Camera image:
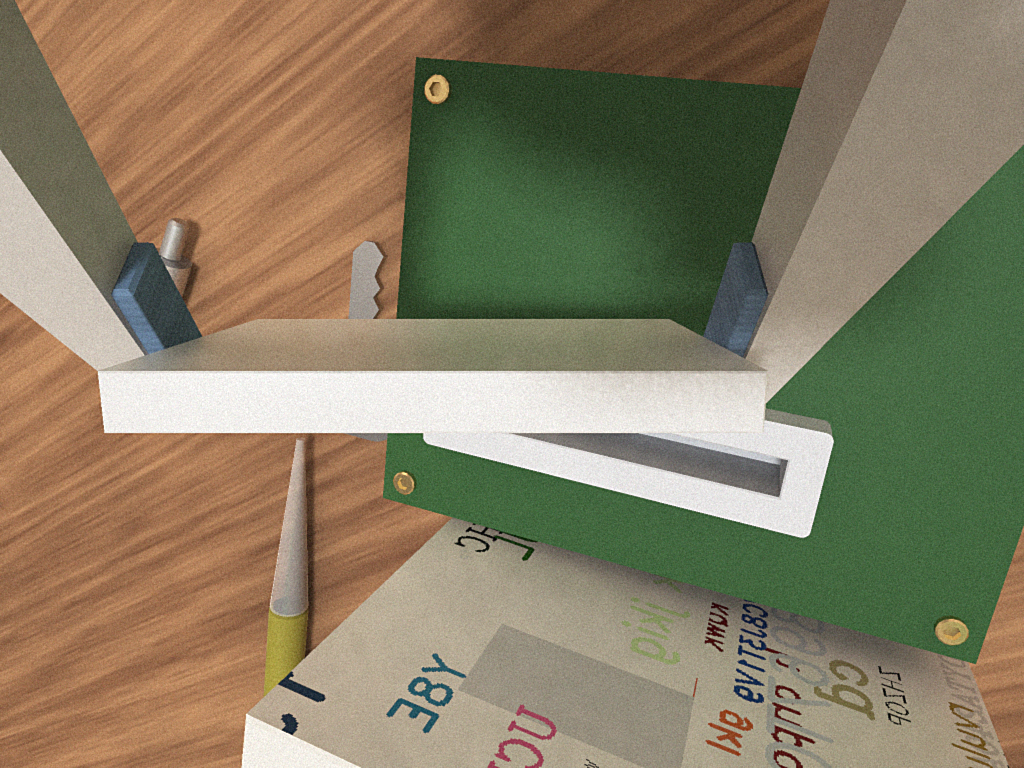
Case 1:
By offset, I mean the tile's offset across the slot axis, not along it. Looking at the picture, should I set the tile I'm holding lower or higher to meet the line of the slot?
lower
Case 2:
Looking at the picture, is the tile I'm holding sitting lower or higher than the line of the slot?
higher
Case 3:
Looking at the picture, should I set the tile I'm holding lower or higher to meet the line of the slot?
lower
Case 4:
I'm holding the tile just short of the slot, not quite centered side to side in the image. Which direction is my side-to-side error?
Leftward.
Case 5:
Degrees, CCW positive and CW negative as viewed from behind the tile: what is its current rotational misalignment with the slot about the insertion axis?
8°
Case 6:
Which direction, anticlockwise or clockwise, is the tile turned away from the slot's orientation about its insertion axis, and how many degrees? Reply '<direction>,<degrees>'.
anticlockwise,8
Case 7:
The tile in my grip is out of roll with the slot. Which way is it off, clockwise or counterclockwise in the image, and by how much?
Counterclockwise, by 8°.
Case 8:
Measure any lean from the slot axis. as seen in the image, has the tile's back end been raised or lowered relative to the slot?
it's been raised.
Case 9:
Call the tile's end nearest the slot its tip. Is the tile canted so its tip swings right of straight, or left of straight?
Left
